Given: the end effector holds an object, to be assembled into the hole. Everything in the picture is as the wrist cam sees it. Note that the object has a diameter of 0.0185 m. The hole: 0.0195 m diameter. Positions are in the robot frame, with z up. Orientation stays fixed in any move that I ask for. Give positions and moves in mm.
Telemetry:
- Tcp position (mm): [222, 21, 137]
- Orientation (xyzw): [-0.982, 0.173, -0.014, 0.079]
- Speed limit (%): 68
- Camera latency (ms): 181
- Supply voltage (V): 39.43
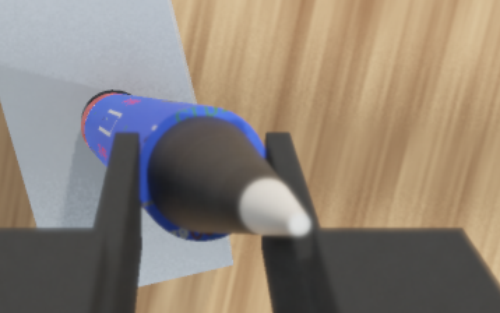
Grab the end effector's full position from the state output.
[222, 21, 137]
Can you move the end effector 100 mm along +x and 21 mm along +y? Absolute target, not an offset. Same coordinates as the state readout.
[322, 42, 137]
